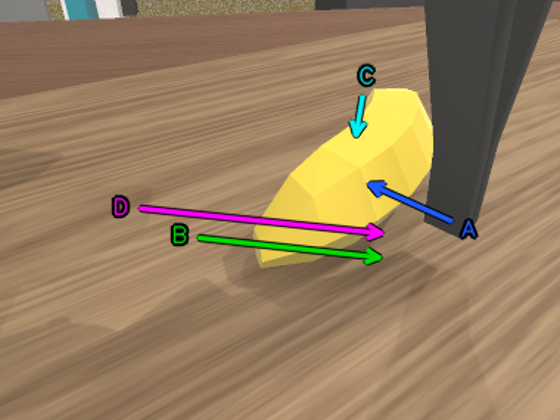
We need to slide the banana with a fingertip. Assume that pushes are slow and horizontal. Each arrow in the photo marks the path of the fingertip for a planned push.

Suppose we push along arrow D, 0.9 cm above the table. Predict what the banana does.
It slides, and turns counterclockwise by about 40° (seen from above).
